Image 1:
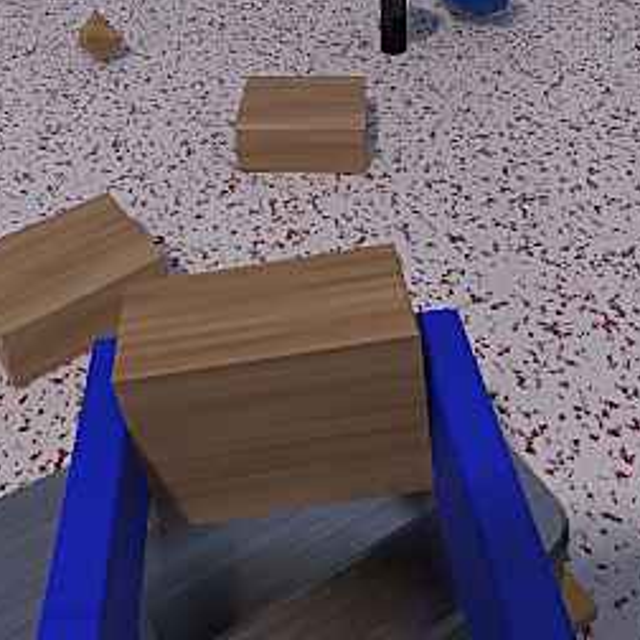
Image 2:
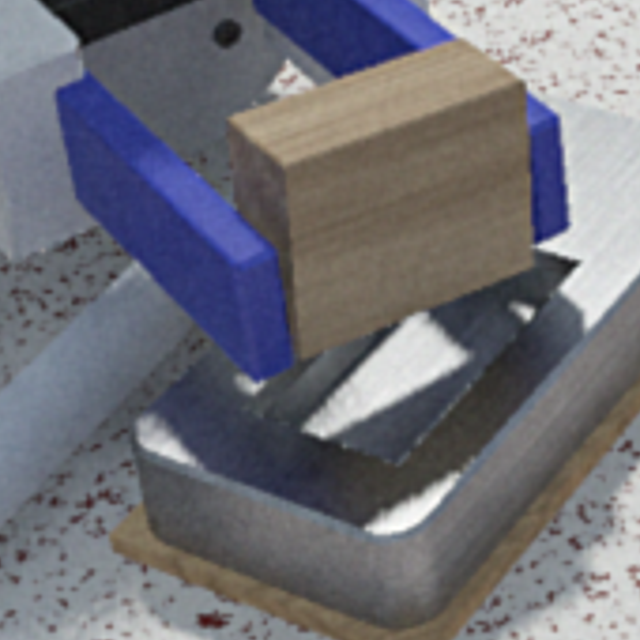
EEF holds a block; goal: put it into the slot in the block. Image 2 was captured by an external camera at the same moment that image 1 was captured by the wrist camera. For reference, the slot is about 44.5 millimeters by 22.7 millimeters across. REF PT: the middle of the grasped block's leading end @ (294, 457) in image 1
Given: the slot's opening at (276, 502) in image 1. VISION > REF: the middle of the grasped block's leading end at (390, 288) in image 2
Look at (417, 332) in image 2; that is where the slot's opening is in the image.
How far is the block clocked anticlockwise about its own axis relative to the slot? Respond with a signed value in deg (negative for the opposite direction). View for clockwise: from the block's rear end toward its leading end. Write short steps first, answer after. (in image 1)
Across its leading end, its midline runs from (170, 475) to (418, 438)
Matched to the slot, that would run from (179, 525) to (397, 395)
So it's rolled about 24° clockwise
Final answer: -24

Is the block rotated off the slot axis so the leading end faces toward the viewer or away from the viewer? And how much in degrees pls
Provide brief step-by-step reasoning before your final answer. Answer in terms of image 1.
If it were straight, the block would be seen about 37° from end-on
It's seen about 35° from end-on
Its rear end leans 37 - 35 = 2° toward the viewer, so its leading end points away from the viewer
Final answer: Away, 2°
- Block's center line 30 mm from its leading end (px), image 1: (262, 310)
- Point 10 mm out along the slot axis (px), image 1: (272, 457)
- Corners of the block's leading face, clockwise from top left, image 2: (248, 309), (471, 222), (529, 268), (302, 360)
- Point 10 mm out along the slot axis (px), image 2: (409, 277)
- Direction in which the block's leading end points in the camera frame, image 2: [0.01, 0.89, 0.45]
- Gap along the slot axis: 9.7 mm
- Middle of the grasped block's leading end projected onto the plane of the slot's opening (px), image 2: (397, 342)
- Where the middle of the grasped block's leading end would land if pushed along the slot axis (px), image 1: (297, 500)
